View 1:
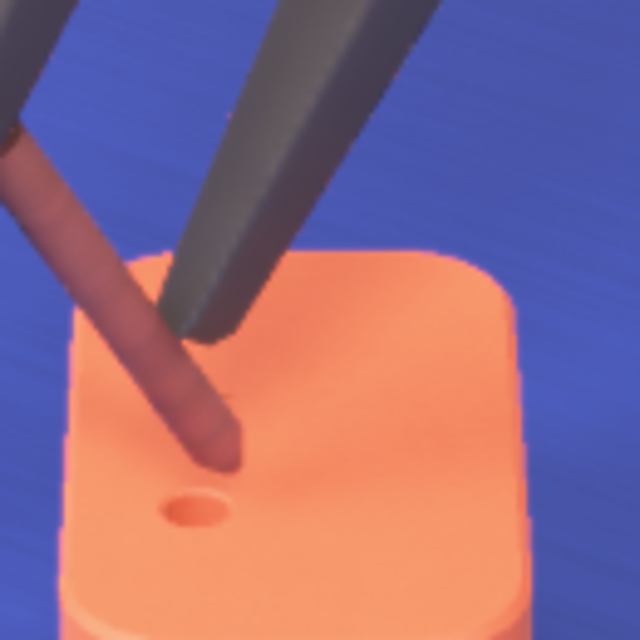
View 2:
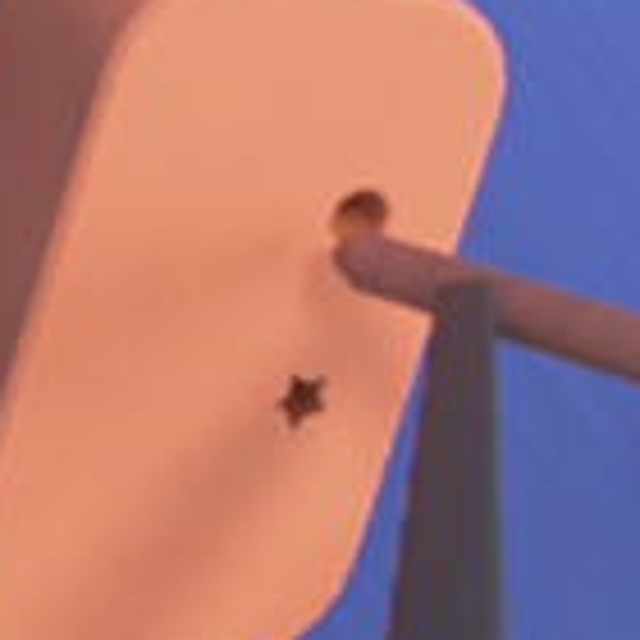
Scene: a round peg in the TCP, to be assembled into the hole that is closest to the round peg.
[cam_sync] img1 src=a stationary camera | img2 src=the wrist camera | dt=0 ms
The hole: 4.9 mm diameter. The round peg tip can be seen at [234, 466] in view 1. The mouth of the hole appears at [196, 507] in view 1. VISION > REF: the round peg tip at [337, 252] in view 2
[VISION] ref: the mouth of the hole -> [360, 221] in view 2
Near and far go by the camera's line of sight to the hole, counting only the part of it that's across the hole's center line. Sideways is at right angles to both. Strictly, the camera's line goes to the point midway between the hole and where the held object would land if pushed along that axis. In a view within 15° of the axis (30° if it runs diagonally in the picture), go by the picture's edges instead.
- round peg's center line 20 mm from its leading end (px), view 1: [104, 290]
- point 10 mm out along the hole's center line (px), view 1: [194, 390]
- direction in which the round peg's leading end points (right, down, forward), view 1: [0.47, 0.65, 0.59]
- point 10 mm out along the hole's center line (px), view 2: [417, 285]
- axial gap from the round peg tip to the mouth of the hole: 3 mm
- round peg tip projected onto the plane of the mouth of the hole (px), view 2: [323, 235]
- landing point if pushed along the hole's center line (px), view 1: [234, 496]
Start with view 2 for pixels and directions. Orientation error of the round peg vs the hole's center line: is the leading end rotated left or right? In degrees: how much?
25 degrees left
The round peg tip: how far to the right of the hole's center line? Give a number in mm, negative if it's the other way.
-3
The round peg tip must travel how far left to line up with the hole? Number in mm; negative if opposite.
-3
